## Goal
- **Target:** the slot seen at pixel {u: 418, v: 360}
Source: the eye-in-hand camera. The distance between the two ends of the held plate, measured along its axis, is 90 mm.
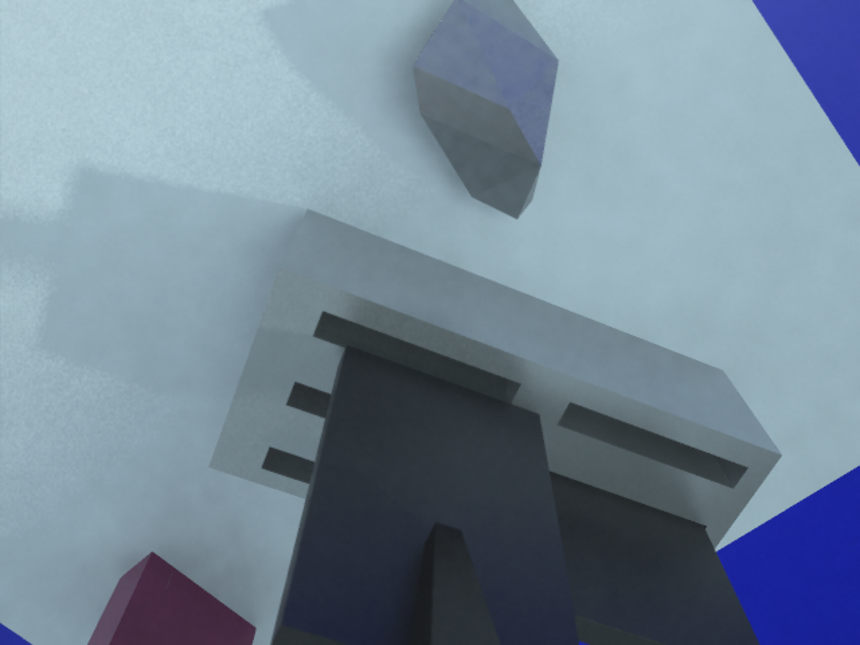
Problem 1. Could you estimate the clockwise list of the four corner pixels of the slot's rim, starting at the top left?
[322, 310], [521, 383], [508, 407], [312, 336]
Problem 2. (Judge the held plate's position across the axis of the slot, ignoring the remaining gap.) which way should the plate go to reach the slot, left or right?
left
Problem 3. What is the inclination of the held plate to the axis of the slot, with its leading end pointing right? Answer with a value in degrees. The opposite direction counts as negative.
1
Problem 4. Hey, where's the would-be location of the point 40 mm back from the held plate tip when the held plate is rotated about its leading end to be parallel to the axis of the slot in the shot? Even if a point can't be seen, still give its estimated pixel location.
[442, 480]
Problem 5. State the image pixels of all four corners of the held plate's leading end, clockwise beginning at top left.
[346, 344], [539, 413], [528, 432], [338, 364]
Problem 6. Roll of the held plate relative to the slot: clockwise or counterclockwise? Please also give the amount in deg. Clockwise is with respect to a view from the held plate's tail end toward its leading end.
0 degrees
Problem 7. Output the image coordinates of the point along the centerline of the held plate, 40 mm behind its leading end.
[438, 487]
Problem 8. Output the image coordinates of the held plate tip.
[440, 389]
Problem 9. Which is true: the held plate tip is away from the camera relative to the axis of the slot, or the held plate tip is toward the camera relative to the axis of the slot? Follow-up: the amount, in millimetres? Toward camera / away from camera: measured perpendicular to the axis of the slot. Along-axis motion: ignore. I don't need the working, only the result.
away, 7.5 mm
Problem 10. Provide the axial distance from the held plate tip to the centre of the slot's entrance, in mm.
2.3 mm
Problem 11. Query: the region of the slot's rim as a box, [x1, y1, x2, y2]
[312, 310, 521, 407]
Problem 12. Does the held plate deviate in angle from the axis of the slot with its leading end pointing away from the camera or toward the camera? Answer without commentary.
toward
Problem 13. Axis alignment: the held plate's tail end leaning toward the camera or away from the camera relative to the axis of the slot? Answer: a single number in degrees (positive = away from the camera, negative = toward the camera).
3
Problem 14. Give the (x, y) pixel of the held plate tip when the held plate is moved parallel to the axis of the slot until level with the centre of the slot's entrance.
[440, 385]
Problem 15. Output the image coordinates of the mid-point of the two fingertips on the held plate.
[429, 556]
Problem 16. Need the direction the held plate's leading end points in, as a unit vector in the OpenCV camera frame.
[0.02, -0.47, 0.88]
